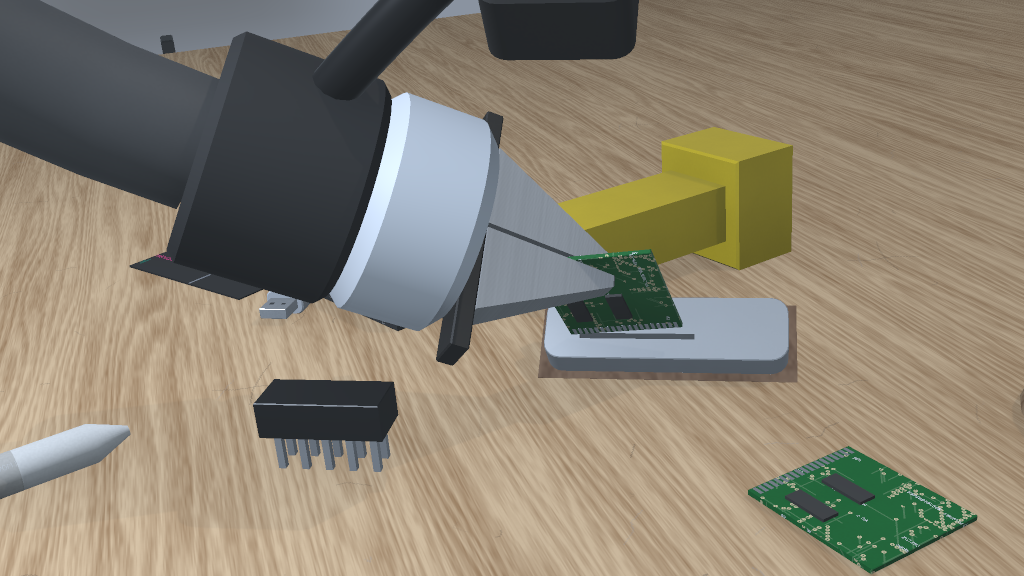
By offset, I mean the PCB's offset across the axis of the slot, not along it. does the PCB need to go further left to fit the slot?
no
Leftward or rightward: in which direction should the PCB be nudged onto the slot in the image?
Rightward
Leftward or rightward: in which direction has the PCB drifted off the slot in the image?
Leftward
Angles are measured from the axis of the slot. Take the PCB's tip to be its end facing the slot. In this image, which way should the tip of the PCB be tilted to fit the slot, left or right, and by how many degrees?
Left, 9 degrees
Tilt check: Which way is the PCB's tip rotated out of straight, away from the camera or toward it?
The tip is rotated 2° toward the camera.
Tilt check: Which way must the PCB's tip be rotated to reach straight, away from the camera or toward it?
The tip must be rotated 2° away from the camera.
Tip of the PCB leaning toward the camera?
Yes
